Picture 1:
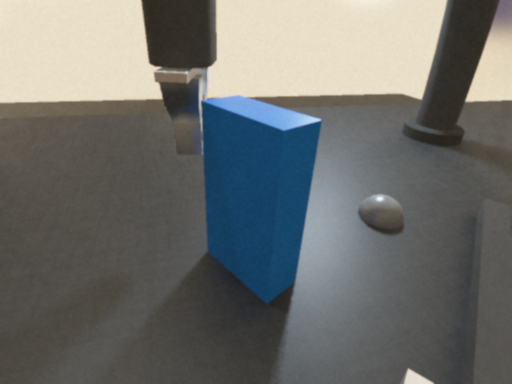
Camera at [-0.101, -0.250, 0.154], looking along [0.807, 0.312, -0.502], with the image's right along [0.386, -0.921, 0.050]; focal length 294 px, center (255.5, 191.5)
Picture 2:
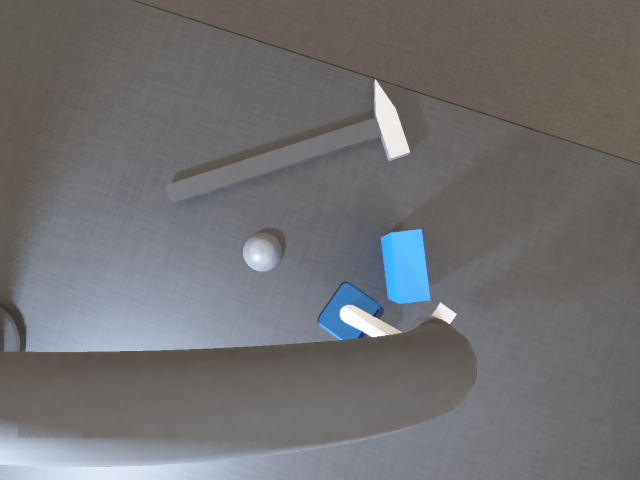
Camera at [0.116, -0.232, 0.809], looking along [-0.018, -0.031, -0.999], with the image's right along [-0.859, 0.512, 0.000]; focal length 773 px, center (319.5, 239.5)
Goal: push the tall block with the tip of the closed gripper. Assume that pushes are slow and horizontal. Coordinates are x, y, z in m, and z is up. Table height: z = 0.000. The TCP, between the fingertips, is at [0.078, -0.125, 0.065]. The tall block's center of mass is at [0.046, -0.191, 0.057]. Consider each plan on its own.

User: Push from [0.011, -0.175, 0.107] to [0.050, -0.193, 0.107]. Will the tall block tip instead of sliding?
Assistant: Yes.

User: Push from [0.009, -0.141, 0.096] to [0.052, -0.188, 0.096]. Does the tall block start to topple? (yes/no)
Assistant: yes

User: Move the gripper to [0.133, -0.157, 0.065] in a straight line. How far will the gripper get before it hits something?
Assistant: All the way

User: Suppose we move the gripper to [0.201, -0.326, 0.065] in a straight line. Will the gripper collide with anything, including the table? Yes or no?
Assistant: No
